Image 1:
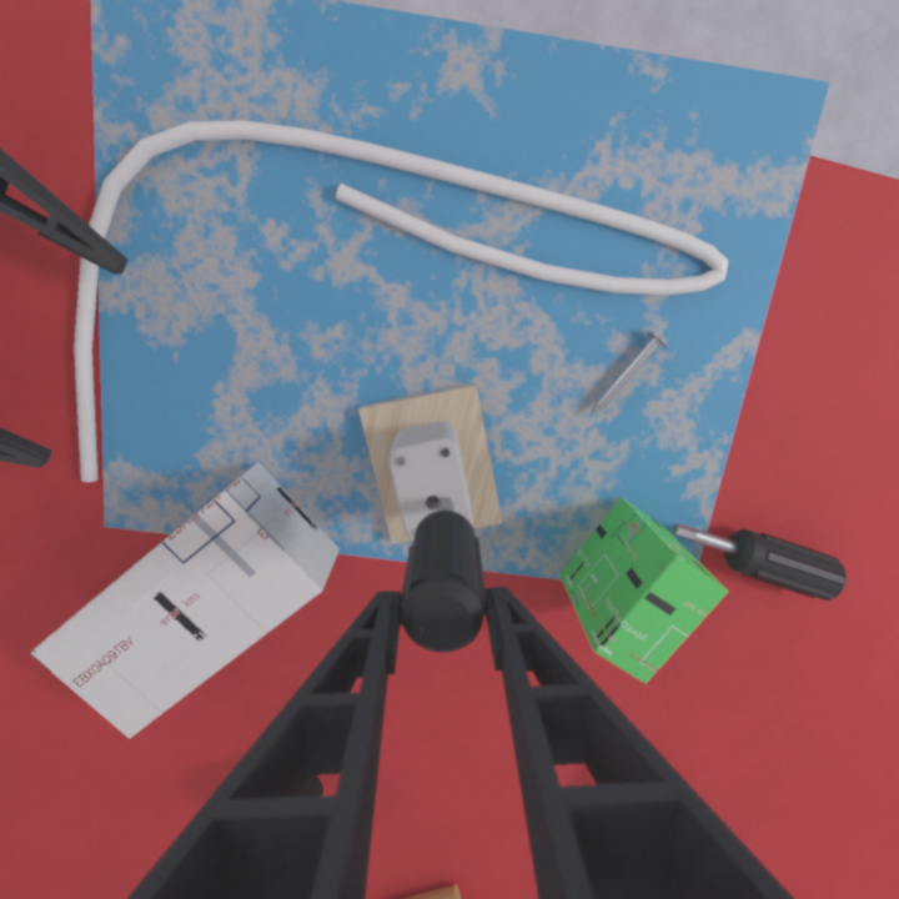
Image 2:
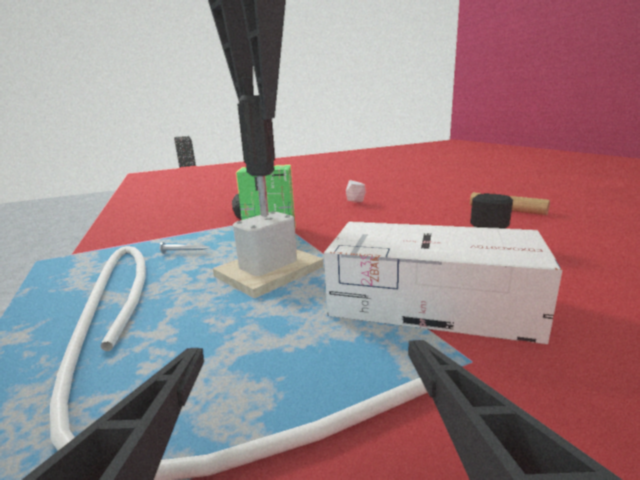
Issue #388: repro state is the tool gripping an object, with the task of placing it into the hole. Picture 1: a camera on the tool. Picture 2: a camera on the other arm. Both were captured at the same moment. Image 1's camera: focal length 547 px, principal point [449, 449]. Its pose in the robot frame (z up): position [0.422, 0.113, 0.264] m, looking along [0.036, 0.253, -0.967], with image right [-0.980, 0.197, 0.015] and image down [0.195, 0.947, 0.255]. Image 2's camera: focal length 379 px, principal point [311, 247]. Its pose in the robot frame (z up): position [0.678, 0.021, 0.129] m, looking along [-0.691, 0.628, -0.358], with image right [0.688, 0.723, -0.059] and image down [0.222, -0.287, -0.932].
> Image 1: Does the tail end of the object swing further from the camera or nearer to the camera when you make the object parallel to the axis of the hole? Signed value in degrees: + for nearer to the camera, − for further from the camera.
0
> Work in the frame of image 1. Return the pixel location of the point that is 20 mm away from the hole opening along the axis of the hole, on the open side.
[432, 521]
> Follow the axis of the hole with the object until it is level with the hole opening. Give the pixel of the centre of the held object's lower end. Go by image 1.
[445, 502]
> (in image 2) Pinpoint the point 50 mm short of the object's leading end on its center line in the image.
[258, 152]
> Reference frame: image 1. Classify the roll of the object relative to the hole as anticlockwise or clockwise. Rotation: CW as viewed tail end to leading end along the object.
clockwise
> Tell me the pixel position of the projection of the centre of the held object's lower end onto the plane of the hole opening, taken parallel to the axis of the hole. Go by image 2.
[265, 217]
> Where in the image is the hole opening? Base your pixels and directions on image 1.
[432, 503]
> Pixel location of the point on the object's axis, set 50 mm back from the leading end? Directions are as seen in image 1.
[444, 556]
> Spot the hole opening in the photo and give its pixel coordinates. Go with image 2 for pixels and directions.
[268, 218]
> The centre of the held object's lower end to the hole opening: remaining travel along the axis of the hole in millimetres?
1.5 mm
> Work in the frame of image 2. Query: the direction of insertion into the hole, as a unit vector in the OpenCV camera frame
[0.06, 0.93, 0.36]
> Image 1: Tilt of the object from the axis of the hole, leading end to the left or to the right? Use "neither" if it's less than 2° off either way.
neither
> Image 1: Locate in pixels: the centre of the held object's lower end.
[445, 503]
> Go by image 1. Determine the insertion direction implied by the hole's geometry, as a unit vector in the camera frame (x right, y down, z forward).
[-0.01, -0.25, 0.97]
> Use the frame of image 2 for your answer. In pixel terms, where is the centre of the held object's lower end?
[264, 215]
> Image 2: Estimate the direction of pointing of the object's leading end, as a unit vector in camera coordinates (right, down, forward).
[0.05, 0.93, 0.37]
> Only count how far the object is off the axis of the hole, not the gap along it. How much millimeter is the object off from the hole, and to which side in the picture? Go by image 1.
5.6 mm to the right
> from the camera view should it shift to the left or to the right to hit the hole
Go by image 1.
to the left
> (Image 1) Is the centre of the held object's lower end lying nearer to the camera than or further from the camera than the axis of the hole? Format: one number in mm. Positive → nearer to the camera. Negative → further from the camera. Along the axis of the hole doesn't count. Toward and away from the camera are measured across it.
+0.4
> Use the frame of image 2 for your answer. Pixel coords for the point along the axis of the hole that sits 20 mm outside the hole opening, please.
[265, 194]
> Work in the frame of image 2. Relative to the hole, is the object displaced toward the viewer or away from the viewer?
Away from the viewer
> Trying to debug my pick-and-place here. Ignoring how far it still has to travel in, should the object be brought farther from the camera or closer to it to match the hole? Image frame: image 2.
Closer
